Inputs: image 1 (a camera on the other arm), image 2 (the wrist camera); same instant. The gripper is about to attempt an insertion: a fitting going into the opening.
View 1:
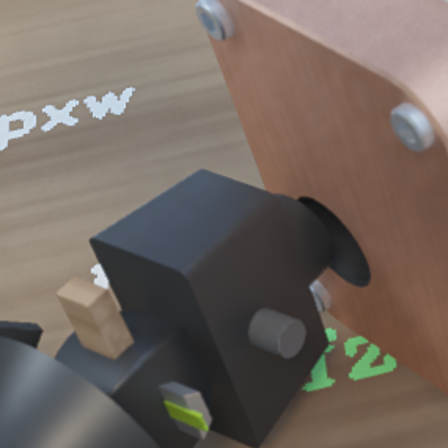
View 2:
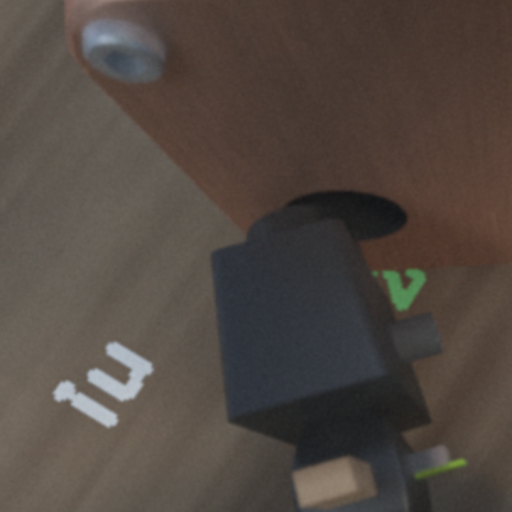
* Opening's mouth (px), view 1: [332, 242]
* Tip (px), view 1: [298, 229]
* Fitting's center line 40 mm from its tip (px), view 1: [104, 422]
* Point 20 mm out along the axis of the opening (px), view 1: [221, 324]
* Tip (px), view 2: [300, 230]
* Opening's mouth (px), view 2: [346, 217]
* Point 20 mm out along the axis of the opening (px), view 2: [352, 369]
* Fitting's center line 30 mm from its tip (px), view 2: [358, 455]
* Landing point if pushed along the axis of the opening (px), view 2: [299, 219]
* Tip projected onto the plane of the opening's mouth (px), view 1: [306, 223]

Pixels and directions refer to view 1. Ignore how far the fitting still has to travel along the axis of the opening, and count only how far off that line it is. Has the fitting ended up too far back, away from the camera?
Yes

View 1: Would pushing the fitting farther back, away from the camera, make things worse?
Yes

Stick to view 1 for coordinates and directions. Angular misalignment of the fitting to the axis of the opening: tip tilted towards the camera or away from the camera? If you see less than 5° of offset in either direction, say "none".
Away

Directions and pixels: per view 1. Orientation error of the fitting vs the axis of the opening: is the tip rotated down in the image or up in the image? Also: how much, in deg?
Up, 8°

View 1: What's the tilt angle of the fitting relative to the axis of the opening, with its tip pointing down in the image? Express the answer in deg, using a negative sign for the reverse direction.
-8
